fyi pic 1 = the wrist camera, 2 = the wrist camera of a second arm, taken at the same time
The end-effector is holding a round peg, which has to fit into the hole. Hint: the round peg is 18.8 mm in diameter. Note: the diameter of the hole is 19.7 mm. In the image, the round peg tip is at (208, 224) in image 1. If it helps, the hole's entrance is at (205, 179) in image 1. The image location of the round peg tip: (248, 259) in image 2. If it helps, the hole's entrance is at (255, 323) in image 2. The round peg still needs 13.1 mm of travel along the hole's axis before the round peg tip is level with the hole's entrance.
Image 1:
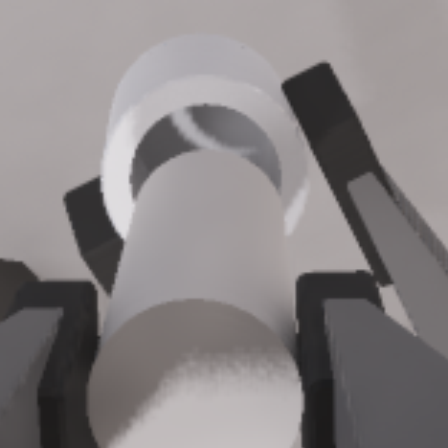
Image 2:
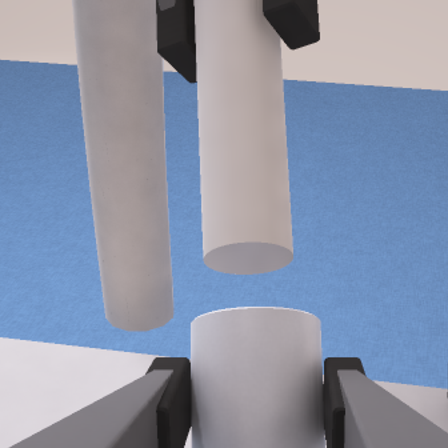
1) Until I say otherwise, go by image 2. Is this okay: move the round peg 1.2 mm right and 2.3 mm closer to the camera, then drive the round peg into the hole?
Not yet. That move goes the wrong way. Tilt the round peg's rear end 2.1° closer to the camera, pivoting on its tip. Shift the round peg 1.2 mm right and 2.3 mm farther from the camera. Then guide it straight in.
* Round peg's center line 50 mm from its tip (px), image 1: (198, 350)
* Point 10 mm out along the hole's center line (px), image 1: (207, 198)
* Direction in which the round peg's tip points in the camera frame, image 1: [0.01, -0.30, 0.95]
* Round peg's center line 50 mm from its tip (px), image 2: (238, 44)
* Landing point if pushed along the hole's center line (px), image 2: (250, 320)
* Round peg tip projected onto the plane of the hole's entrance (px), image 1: (206, 198)
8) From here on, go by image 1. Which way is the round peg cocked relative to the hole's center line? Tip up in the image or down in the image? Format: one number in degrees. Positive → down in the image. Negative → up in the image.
1.2
